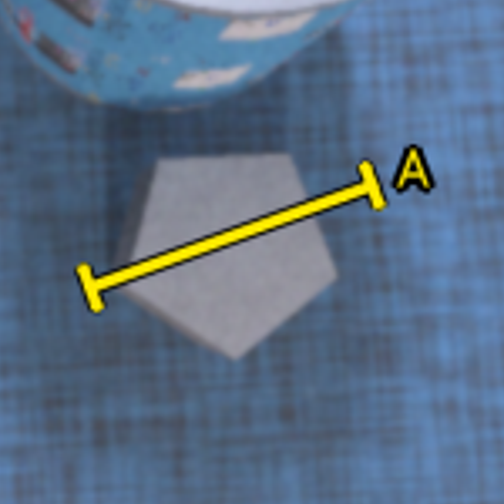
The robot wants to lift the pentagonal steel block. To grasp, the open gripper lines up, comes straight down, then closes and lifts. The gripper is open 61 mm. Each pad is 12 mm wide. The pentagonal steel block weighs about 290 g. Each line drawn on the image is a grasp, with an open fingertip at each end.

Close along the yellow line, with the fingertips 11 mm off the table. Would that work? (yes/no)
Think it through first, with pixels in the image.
Open fingertips: [90, 287] and [371, 185]
Way in: clear.
The fingers overlap it by 28 mm from their tips.
Width at the pads: 36 mm
Once gripped, the pads press on it head-on.
Weight: about 290 g
Center of mass: [212, 248], 2 mm horizontally from the middle of where it's gripped
The pads can hold that.
Answer: yes
